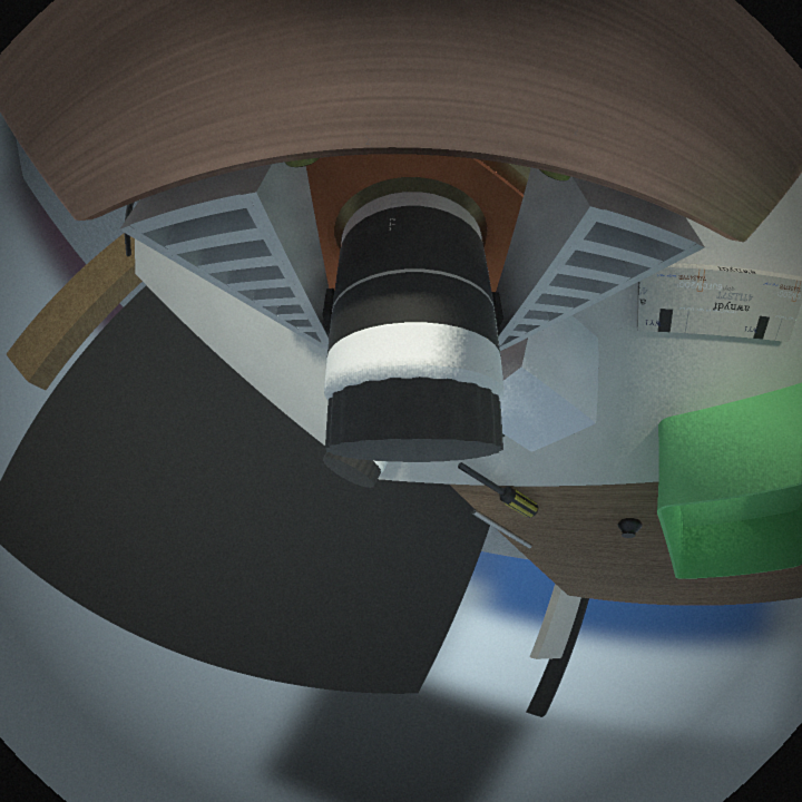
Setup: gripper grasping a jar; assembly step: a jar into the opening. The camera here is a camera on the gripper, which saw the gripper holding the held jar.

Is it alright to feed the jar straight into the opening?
Yes. It's lined up and straight, so guide it straight in.
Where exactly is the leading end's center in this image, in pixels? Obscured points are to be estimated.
(411, 241)
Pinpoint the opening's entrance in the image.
(411, 241)
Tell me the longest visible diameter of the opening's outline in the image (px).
154
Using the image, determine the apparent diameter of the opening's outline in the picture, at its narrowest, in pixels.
106
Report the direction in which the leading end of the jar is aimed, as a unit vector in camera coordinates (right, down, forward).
[0.01, -0.95, 0.30]
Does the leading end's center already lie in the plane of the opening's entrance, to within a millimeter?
Yes
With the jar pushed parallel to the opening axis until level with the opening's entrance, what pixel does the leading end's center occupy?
(411, 241)
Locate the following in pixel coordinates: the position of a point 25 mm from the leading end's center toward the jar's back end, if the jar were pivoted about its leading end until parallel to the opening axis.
(413, 302)
